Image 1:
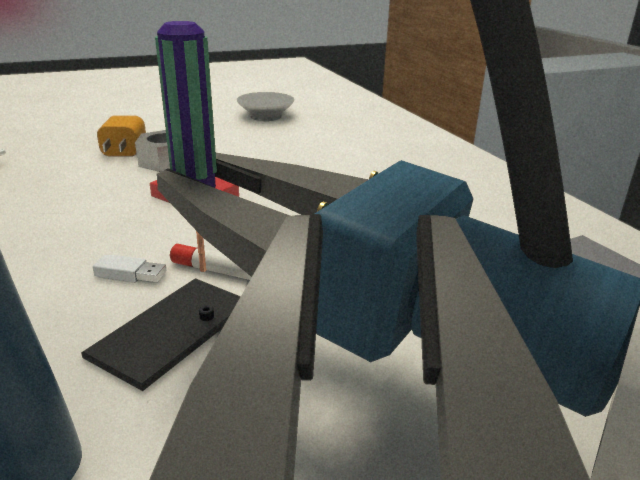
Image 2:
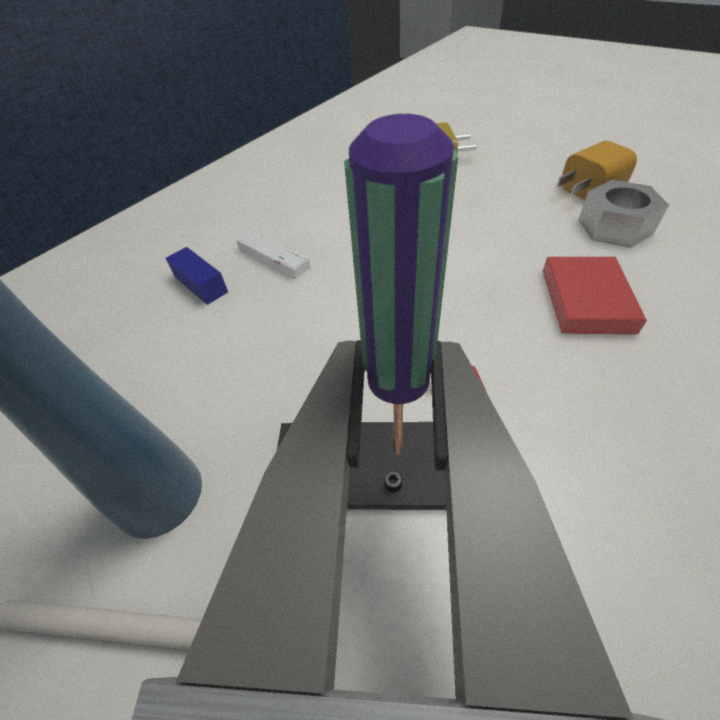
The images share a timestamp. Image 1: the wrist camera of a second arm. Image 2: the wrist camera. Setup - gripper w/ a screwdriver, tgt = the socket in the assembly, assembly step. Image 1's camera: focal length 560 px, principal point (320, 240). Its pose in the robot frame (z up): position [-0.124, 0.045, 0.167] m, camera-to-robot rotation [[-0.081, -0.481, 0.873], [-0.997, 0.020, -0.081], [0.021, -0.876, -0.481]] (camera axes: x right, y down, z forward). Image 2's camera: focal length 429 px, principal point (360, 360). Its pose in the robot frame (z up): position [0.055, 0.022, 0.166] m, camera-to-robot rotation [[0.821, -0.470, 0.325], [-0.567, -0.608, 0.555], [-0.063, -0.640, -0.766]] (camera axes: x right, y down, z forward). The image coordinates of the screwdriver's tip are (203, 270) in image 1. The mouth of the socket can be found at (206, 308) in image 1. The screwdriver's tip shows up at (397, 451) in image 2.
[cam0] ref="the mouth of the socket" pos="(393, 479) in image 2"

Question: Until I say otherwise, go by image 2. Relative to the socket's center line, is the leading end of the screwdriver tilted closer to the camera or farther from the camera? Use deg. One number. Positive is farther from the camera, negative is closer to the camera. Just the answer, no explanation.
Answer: 0

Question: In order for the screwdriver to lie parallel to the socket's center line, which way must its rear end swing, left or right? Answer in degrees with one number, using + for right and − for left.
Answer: 0

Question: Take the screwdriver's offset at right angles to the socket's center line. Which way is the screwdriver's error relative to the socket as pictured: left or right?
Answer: Right

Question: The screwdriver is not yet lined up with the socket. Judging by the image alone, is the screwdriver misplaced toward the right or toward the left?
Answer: Toward the right

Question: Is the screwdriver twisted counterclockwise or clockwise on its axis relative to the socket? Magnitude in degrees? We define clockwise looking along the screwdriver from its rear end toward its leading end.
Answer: Hard to tell from this view: somewhere between 14° clockwise and 18° counterclockwise. A closer look or another angle would help.

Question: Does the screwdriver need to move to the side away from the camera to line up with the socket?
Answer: No

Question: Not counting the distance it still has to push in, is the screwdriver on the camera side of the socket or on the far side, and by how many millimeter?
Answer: On the far side, 1 mm.

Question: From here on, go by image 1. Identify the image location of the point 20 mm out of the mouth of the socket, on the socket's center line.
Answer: (202, 273)

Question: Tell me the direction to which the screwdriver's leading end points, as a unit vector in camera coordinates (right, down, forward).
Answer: [-0.02, 0.88, 0.48]

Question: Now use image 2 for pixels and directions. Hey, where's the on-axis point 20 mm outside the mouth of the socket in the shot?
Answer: (392, 454)

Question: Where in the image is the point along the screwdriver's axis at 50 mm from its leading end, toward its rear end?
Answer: (398, 360)

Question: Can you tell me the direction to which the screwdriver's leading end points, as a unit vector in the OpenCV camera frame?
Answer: [0.06, 0.64, 0.77]

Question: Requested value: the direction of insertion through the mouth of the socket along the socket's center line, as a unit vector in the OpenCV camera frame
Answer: [0.06, 0.64, 0.77]

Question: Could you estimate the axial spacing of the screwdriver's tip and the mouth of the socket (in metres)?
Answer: 0.020 m

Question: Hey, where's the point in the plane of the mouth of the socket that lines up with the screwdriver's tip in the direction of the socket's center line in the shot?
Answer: (397, 475)

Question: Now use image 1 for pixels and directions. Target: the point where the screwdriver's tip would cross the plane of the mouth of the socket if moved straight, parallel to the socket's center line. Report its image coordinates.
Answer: (206, 306)
